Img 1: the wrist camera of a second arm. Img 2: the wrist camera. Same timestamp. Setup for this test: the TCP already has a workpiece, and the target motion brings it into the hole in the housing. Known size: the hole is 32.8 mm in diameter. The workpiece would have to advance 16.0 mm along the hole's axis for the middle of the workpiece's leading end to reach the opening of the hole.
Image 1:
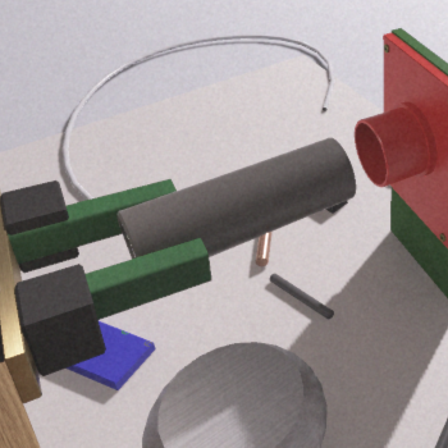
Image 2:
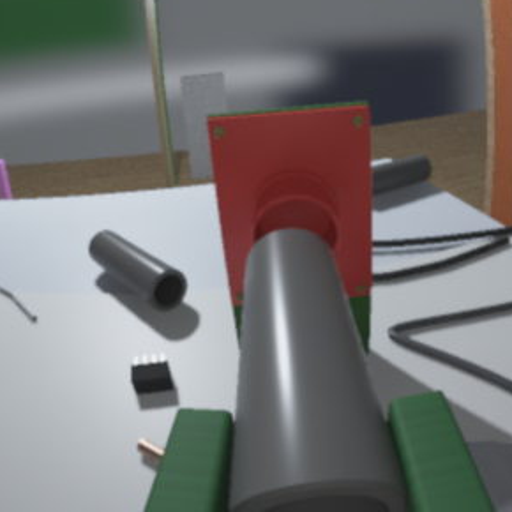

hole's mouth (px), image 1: [370, 153]
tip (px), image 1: [339, 168]
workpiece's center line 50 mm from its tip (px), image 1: [243, 205]
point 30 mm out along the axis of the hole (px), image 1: [315, 172]
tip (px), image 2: [290, 267]
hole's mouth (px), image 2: [295, 237]
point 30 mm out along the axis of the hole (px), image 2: [297, 276]
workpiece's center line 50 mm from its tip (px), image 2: [301, 359]
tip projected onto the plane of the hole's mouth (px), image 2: [290, 247]
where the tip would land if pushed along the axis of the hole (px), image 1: [368, 158]

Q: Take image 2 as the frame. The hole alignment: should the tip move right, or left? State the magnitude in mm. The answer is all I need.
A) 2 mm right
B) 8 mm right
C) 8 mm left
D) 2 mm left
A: A

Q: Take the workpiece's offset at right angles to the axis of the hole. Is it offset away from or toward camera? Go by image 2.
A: Away

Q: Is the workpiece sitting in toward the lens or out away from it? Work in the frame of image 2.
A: out

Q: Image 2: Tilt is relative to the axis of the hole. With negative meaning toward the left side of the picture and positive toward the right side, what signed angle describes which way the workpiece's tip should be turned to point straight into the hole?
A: +3°

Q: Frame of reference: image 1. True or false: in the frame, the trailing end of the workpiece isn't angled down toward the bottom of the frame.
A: False
